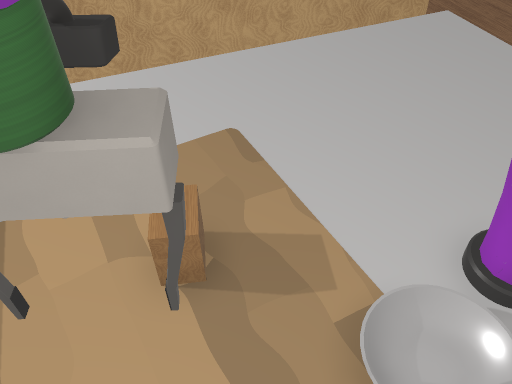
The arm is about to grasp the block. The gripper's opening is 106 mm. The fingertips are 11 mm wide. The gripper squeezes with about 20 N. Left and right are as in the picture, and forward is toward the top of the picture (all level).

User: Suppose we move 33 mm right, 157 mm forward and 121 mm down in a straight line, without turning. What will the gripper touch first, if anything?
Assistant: The table
